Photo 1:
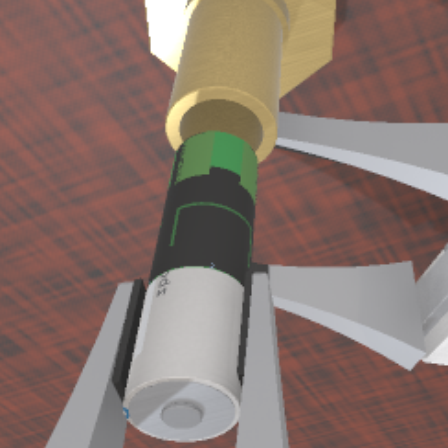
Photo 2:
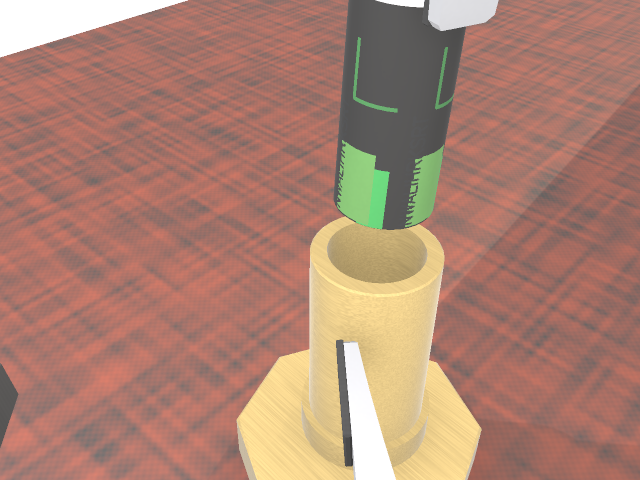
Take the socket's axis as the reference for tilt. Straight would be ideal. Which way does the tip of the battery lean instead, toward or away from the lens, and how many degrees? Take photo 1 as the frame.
Away from the lens, 2.2°
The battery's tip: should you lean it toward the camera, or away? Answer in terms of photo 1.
toward
